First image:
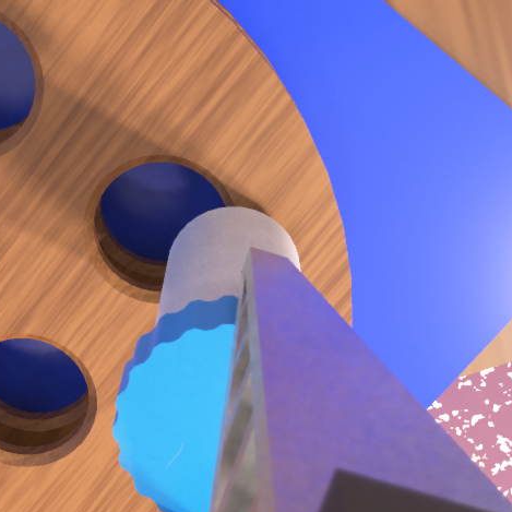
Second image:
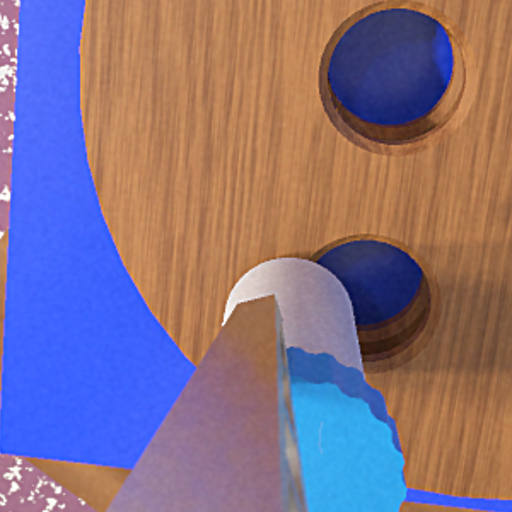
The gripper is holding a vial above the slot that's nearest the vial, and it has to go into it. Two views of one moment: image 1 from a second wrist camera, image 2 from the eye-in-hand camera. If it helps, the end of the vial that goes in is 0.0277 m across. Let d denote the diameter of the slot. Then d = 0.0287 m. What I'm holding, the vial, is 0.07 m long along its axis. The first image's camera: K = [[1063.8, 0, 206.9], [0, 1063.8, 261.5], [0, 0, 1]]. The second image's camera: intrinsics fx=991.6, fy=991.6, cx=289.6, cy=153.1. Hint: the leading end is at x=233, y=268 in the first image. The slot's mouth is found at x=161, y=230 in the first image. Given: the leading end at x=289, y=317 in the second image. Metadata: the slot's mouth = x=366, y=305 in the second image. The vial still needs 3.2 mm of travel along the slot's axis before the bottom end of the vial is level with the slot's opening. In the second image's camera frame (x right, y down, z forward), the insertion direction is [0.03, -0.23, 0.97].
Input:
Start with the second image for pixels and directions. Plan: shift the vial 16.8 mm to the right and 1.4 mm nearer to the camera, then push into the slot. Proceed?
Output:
Not yet. Swing the vial's rear end 2° further from the camera, pivoting on its leading end. Then make that move, and push it straight in.
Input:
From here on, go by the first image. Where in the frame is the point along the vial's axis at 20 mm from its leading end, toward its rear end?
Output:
x=232, y=304
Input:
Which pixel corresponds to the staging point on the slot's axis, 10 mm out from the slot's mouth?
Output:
x=159, y=245
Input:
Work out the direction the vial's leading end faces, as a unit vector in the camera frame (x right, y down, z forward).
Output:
[0.03, -0.34, 0.94]
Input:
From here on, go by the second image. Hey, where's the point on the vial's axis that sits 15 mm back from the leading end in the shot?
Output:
x=289, y=344
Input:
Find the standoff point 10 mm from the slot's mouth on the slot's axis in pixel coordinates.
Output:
x=368, y=323
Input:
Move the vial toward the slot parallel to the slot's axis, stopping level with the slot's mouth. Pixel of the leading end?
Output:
x=289, y=312
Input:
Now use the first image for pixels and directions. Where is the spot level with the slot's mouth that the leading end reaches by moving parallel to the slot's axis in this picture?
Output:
x=232, y=263
